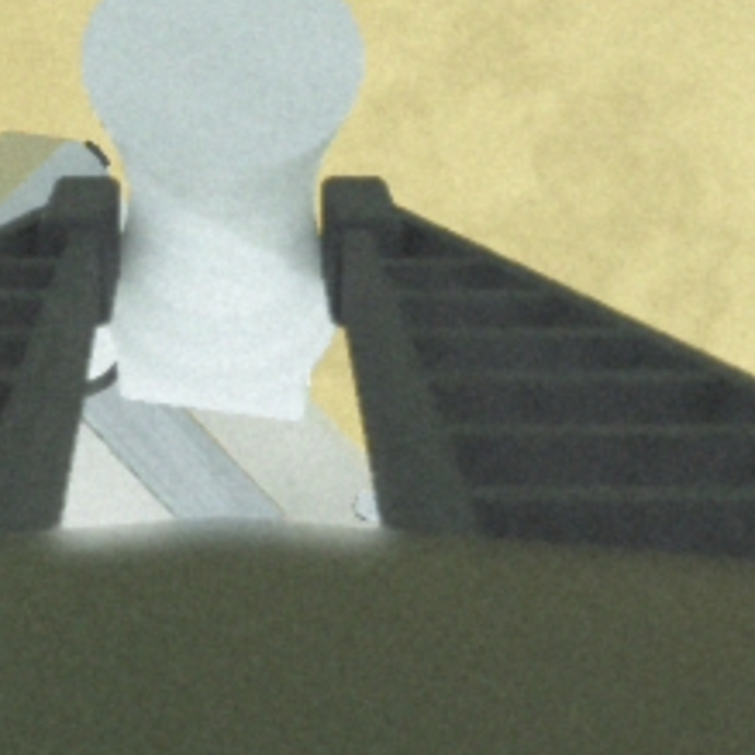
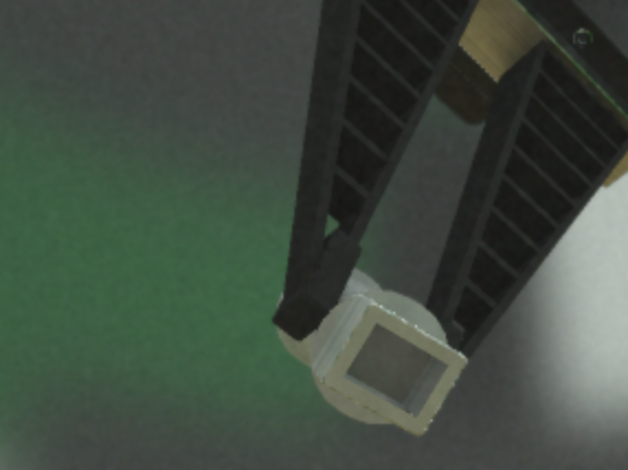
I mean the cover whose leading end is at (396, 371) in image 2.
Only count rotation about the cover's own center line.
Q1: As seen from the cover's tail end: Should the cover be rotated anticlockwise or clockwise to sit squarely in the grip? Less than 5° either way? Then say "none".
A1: Anticlockwise
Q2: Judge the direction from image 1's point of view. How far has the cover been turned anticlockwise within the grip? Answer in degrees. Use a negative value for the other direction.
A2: -8
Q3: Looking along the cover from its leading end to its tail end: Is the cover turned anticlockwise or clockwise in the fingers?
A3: Anticlockwise
